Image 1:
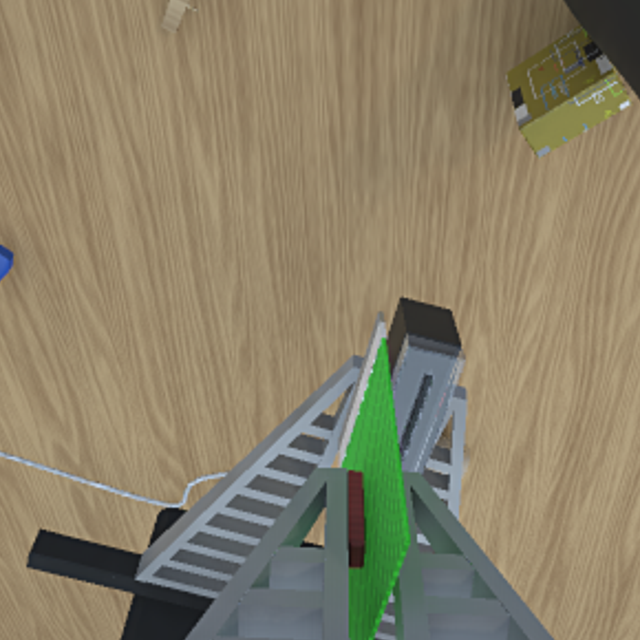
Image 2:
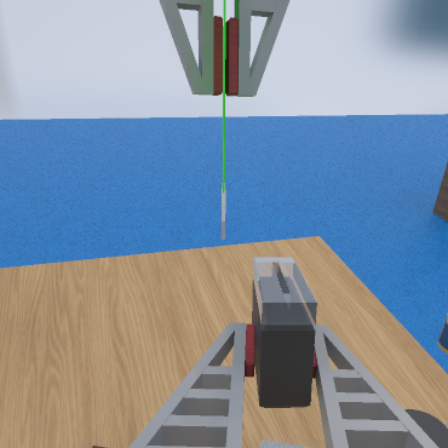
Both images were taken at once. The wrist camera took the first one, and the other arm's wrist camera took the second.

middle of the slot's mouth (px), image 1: [407, 435]
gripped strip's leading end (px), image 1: [360, 378]
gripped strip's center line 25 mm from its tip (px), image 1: [364, 461]
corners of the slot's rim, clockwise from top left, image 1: [425, 375], [433, 377], [391, 491], [383, 489]
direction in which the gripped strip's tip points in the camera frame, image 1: [0.00, -0.45, 0.89]
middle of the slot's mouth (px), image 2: [280, 275]
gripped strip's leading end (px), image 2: [223, 228]
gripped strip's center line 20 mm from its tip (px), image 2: [223, 143]
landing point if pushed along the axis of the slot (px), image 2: [223, 260]
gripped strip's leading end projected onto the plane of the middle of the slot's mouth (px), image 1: [359, 356]
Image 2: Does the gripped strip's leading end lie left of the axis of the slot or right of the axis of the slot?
left
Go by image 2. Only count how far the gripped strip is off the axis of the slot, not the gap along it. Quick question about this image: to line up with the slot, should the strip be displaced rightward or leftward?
It should be displaced rightward.
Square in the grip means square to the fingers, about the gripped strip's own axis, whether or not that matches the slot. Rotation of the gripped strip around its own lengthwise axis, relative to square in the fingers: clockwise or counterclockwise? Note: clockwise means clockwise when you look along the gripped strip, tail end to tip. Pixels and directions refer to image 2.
clockwise
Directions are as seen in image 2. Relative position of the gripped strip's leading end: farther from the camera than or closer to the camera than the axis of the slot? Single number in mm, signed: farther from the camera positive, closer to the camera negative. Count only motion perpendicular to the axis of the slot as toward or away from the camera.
+12.3
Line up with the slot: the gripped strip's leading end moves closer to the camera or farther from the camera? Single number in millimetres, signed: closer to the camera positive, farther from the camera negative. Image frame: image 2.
+12.3
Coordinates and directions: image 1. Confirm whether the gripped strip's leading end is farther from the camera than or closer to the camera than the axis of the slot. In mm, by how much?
16.8 mm closer
